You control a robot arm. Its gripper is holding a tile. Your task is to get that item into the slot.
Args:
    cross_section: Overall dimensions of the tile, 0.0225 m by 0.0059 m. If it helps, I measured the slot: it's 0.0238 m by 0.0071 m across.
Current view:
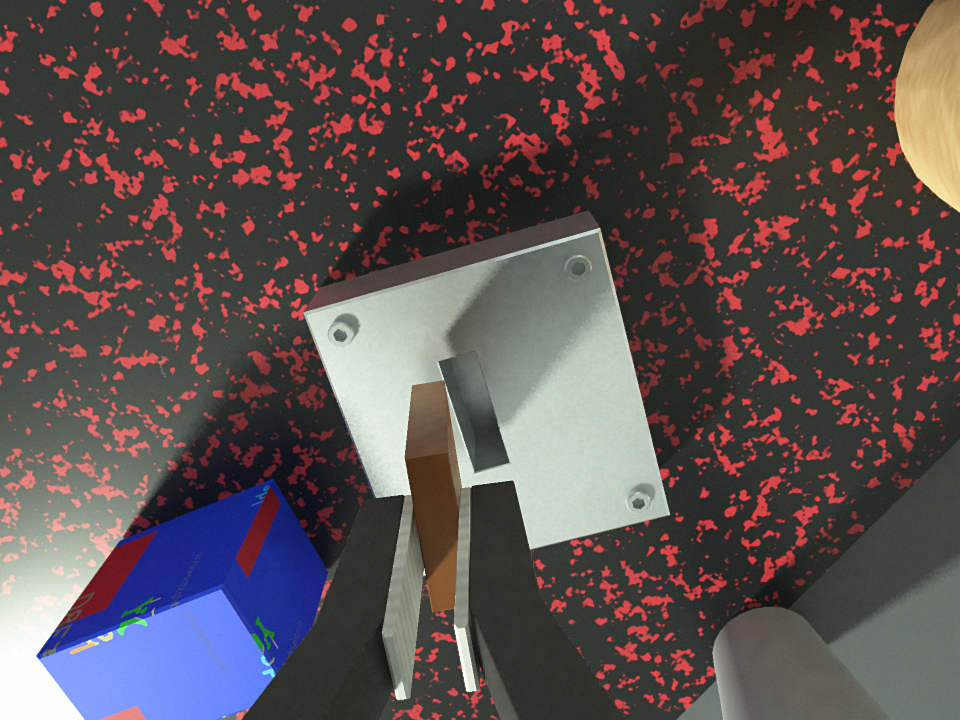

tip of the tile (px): (438, 442)
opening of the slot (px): (474, 413)
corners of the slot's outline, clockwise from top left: (438, 361), (475, 351), (509, 463), (474, 472)
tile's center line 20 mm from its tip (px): (439, 480)
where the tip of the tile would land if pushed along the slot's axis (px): (440, 424)
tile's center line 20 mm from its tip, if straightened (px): (432, 497)
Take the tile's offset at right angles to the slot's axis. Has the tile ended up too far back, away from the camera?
Yes
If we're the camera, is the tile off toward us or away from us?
away from us
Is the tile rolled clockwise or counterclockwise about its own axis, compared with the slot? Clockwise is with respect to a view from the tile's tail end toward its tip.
clockwise
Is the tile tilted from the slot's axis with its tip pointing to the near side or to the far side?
far side
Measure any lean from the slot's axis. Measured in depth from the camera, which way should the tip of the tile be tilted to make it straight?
Toward the camera
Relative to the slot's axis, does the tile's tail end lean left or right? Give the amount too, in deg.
2.6° right
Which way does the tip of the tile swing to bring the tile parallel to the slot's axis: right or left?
right
